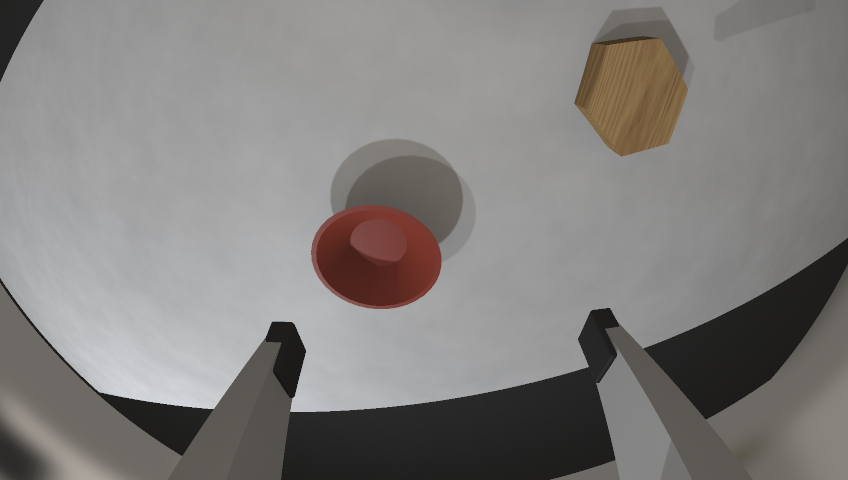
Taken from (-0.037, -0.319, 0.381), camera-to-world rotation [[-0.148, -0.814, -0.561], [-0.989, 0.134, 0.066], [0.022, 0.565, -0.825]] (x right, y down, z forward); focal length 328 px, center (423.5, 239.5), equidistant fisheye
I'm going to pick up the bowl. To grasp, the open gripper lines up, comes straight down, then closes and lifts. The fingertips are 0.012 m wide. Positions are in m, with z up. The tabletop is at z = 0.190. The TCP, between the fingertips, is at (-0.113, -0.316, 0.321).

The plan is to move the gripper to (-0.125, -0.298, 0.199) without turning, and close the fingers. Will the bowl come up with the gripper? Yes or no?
No

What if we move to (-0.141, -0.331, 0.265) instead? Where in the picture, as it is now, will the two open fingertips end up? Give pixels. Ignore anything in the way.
(383, 280) and (561, 273)

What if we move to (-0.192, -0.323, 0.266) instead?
(389, 348) and (537, 339)
